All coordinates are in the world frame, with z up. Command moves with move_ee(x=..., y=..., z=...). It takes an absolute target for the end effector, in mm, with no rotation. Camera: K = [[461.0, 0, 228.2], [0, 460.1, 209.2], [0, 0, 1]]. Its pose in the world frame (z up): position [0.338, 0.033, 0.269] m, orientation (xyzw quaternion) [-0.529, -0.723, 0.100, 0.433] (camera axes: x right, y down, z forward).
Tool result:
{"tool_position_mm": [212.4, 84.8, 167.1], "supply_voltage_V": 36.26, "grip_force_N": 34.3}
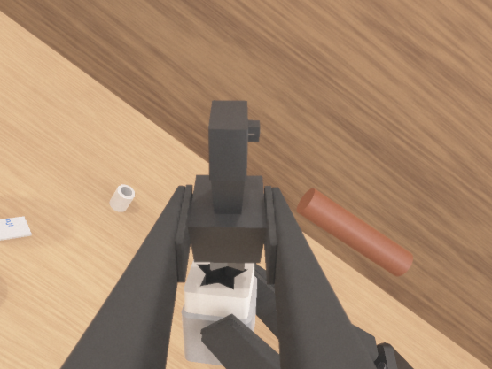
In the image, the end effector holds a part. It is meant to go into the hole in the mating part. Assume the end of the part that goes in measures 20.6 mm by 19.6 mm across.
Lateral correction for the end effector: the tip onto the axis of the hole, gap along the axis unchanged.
move_ee(x=212.5, y=82.4, z=165.6)
